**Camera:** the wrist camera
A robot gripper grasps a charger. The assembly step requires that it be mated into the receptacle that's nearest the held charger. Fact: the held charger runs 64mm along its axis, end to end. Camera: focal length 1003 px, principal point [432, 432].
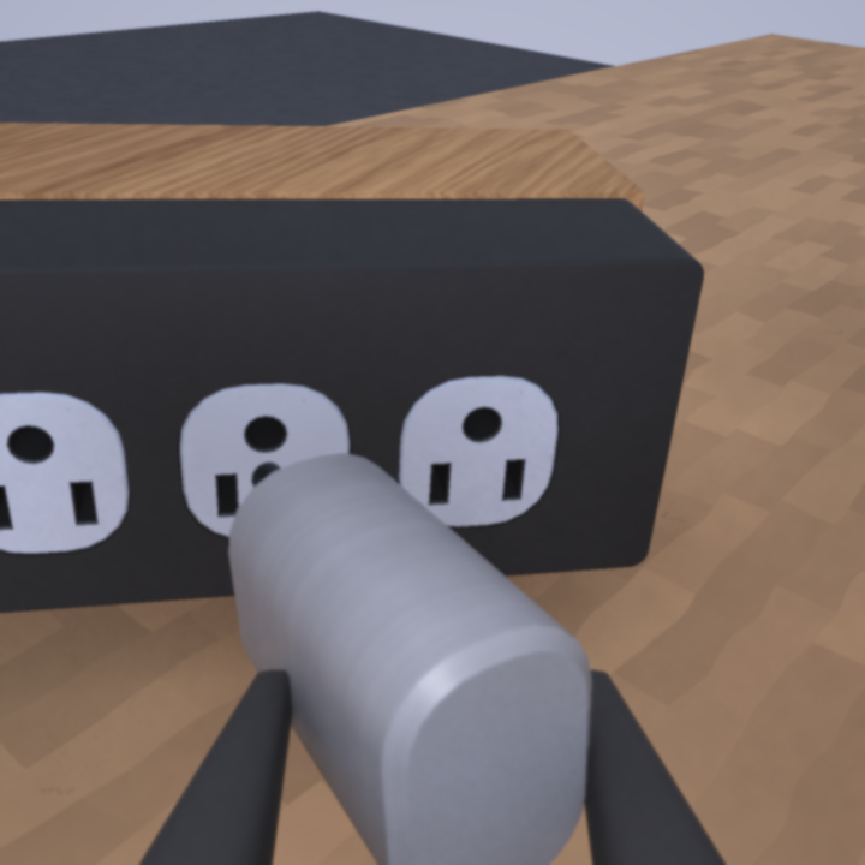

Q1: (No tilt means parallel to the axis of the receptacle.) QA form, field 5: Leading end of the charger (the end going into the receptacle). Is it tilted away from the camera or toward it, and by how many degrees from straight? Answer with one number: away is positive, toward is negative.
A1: 7°
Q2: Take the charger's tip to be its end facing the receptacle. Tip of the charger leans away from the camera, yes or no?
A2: Yes
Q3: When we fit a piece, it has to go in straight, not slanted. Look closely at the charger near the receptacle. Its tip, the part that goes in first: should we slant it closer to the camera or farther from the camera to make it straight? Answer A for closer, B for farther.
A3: A
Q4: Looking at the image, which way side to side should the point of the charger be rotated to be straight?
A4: Right
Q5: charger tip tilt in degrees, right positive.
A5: -18
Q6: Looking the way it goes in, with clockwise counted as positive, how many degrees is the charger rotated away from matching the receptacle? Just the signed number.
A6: -3
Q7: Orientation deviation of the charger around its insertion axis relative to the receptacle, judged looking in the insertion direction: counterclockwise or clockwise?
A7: counterclockwise
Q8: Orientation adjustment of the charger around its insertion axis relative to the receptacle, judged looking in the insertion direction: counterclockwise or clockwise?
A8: clockwise
